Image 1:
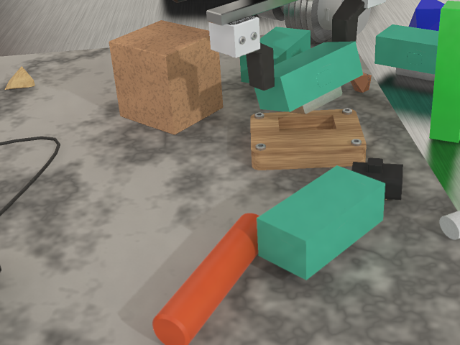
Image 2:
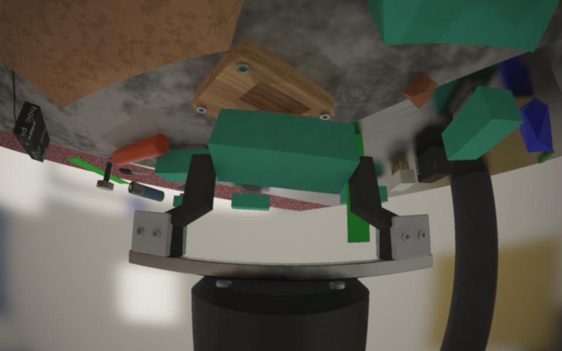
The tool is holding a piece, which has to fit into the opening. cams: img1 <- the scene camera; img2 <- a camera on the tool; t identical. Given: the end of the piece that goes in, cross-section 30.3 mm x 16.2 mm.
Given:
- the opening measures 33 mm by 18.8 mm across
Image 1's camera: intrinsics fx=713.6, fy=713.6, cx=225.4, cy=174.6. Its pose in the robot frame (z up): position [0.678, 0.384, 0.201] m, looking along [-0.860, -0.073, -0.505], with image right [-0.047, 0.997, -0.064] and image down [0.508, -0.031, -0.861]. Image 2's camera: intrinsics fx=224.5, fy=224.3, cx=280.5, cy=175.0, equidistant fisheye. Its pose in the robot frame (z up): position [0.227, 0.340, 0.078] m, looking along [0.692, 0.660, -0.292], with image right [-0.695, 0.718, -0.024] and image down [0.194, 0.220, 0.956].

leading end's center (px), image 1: (315, 104)
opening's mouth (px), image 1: (306, 123)
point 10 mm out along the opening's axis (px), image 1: (306, 107)
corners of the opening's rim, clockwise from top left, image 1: (278, 117), (332, 114), (336, 128), (279, 131)
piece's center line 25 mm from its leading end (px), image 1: (304, 63)
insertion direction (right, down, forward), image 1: [0.06, 0.86, 0.50]
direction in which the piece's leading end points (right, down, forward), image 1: [0.28, 0.90, 0.34]
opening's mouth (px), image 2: (276, 103)
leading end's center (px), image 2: (286, 124)
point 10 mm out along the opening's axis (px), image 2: (275, 120)
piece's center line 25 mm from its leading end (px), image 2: (282, 166)
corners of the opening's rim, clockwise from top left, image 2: (238, 98), (261, 80), (311, 109), (286, 121)
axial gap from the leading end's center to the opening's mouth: 11.1 mm
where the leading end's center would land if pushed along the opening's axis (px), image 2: (286, 106)
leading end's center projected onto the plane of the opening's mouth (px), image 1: (315, 121)

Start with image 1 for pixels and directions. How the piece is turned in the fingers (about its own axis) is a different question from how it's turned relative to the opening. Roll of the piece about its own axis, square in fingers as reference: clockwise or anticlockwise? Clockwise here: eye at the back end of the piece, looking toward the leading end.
clockwise

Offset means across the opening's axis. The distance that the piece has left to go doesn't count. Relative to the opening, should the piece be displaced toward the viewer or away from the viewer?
Toward the viewer

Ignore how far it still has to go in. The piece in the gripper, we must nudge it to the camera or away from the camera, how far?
To the camera, 2.4 mm.

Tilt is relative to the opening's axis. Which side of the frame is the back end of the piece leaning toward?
Left

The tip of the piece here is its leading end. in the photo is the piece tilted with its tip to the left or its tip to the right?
right

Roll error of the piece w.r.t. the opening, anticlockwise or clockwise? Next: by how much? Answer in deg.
anticlockwise, 38°

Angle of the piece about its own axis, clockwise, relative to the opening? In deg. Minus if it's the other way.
-38

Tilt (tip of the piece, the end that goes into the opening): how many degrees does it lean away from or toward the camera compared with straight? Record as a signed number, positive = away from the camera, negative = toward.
-8°

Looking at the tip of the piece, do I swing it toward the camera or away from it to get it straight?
Away

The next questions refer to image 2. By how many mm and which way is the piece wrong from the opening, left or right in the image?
5.3 mm right

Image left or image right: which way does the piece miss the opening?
Image right
